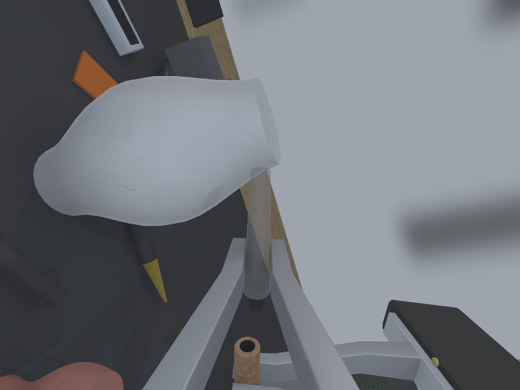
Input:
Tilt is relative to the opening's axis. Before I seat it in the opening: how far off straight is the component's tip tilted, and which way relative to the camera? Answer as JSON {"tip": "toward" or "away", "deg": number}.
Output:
{"tip": "away", "deg": 10}
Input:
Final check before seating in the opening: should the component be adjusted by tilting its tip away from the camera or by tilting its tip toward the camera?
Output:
It should be adjusted by tilting its tip 10° toward the camera.
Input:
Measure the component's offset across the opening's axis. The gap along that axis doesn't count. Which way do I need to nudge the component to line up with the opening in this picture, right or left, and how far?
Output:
Left, 4.2 mm
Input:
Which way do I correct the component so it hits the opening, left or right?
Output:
left
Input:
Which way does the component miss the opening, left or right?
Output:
right
